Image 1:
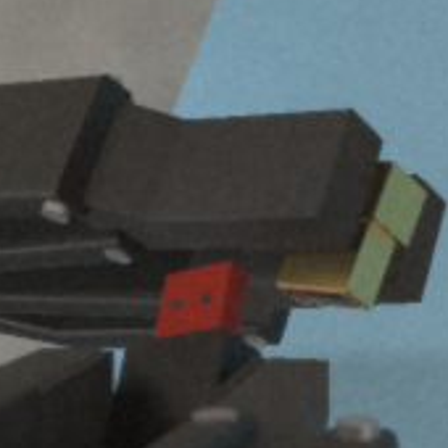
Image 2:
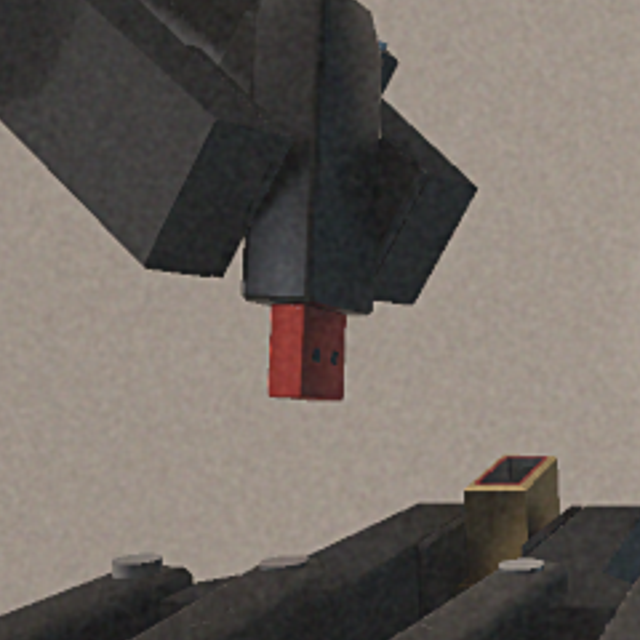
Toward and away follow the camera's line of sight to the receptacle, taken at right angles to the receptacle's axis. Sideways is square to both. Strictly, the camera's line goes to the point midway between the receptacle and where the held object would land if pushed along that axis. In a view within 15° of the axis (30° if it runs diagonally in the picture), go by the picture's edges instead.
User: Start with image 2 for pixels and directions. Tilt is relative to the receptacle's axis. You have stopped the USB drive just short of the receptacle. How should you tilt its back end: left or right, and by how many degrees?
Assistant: Left, 6°

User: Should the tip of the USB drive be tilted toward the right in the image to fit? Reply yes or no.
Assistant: yes

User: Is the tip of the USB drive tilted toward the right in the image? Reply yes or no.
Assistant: no

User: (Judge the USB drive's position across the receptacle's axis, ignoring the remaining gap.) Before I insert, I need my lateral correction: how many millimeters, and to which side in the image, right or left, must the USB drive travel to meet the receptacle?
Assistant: 24.4 mm, right

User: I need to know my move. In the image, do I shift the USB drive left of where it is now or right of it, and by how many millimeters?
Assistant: Right of it, 24.4 mm

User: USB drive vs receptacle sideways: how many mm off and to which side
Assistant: 24.4 mm, left

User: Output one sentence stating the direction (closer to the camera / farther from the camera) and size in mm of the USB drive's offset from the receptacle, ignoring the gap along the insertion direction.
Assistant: The USB drive is 11.6 mm farther from the camera.

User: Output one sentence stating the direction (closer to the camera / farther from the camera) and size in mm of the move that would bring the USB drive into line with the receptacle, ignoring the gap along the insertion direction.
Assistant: Move it 11.6 mm closer to the camera.

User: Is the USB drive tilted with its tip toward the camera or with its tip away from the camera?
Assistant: It's tilted 14° with its tip toward the camera.
